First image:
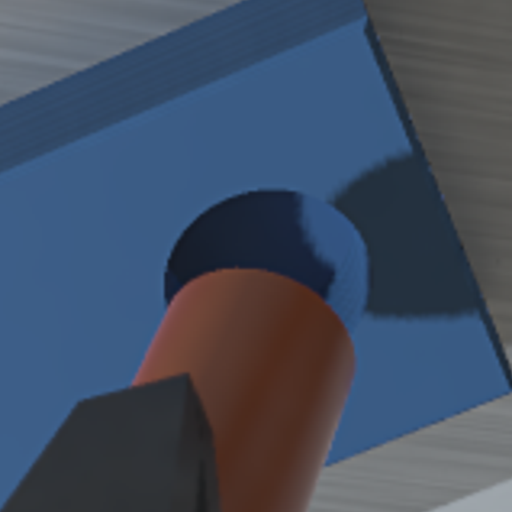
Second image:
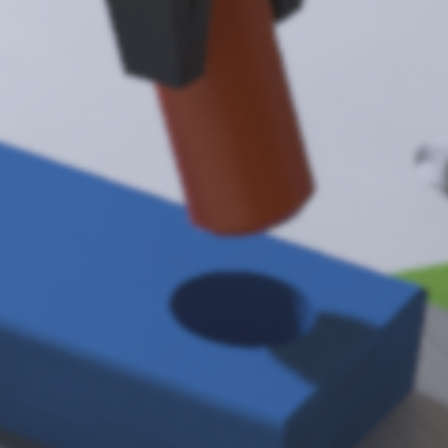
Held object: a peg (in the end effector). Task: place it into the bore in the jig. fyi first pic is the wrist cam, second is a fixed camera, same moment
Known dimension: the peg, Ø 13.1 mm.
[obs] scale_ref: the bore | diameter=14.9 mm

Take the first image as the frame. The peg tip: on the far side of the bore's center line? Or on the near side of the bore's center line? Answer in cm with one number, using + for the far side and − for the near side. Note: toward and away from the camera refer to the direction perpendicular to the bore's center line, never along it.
-0.2
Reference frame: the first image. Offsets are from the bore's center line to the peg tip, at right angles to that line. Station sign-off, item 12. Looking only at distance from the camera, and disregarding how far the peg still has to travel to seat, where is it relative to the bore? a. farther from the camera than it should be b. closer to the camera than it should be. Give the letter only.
b
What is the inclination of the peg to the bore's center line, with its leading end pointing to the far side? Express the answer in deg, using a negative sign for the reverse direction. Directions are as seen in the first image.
-6
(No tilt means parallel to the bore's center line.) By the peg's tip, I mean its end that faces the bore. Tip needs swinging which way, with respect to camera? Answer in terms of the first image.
Away from the camera.
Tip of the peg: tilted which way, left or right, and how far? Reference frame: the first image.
21° to the right
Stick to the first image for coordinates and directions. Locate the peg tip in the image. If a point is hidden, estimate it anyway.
(264, 335)
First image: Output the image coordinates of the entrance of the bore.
(268, 284)
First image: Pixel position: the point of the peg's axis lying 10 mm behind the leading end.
(224, 432)
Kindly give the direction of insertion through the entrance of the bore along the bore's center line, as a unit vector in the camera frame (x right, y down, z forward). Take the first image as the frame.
[-0.09, -0.52, 0.85]
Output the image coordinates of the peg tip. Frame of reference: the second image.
(256, 216)
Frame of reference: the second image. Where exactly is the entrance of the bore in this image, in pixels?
(241, 308)
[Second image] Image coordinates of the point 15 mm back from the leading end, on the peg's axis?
(220, 80)
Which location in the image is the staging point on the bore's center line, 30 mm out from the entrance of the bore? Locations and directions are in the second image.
(272, 50)
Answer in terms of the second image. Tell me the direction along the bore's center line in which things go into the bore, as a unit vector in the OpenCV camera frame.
[0.00, 0.81, 0.59]
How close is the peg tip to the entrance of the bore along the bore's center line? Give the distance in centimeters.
1.0 cm
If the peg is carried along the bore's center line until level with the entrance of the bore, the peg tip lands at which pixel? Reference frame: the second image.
(246, 299)
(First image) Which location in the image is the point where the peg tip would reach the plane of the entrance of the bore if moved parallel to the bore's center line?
(252, 266)
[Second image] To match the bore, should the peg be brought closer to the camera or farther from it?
Closer
